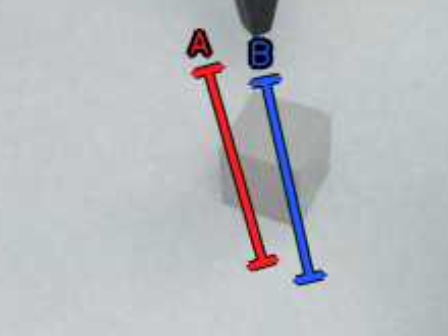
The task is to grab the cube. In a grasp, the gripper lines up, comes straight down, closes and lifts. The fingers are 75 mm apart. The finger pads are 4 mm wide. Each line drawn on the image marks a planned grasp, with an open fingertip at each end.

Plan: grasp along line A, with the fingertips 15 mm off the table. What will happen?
It slips out as the fingers close.
